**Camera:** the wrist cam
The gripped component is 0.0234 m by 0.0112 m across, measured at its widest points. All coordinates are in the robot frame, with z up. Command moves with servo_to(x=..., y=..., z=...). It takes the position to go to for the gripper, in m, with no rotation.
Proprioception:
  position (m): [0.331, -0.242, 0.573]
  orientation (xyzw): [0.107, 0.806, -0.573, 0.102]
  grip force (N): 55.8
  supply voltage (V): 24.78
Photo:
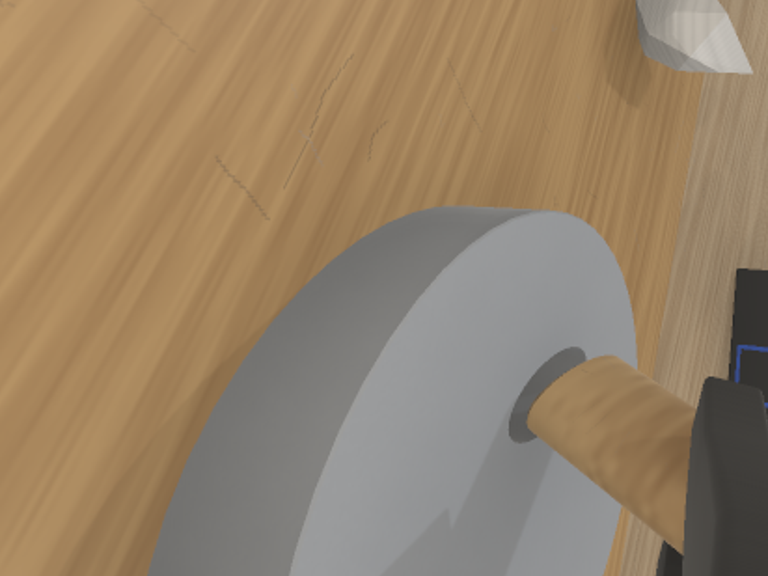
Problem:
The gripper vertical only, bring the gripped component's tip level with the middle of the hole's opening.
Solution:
servo_to(x=0.331, y=-0.242, z=0.569)
